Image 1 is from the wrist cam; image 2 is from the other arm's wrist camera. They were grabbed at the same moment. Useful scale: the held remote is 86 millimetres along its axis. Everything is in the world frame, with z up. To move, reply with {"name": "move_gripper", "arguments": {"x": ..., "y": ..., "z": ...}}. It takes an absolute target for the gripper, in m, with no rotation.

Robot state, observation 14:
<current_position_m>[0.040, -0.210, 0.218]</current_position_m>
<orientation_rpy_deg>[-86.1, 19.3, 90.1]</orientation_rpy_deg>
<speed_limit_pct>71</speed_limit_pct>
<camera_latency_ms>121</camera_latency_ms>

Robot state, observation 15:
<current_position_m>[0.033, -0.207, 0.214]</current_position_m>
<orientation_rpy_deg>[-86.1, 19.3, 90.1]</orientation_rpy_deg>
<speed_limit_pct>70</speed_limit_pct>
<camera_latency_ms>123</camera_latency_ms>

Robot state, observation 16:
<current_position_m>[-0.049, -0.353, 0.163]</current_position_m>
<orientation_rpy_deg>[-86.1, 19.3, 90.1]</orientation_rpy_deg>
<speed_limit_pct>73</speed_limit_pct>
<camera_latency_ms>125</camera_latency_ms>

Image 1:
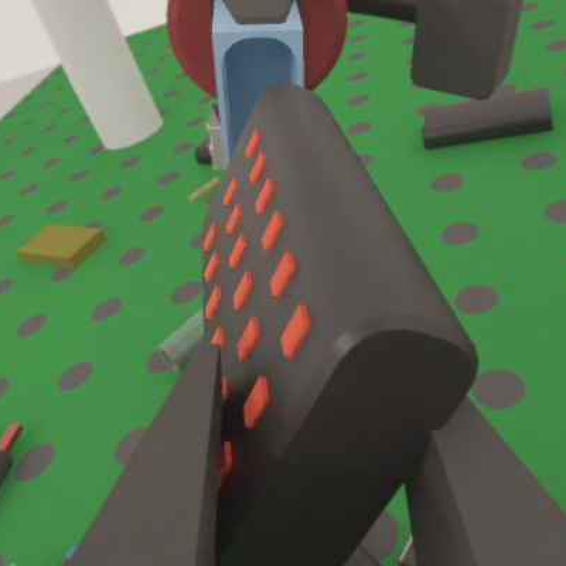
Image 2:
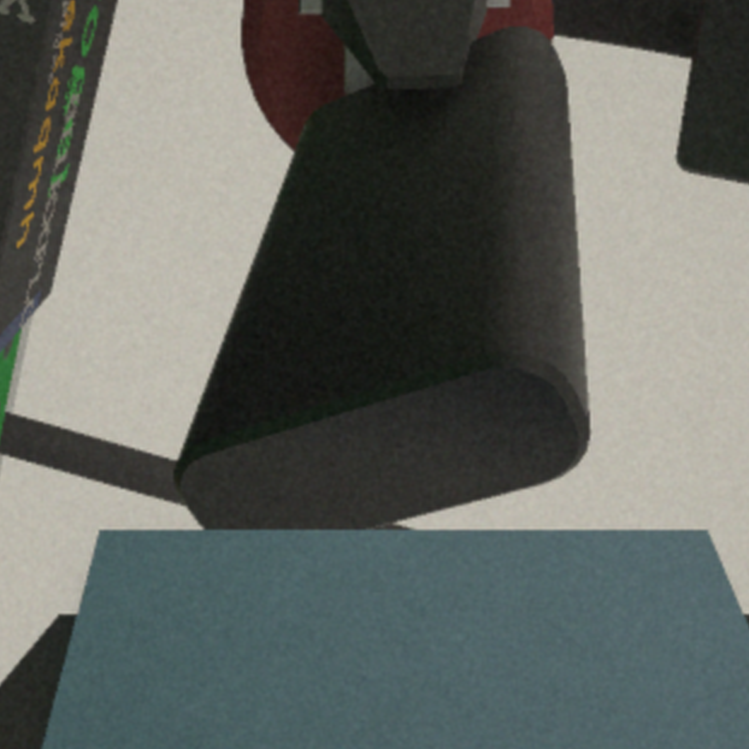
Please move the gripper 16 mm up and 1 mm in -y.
{"name": "move_gripper", "arguments": {"x": -0.049, "y": -0.354, "z": 0.179}}
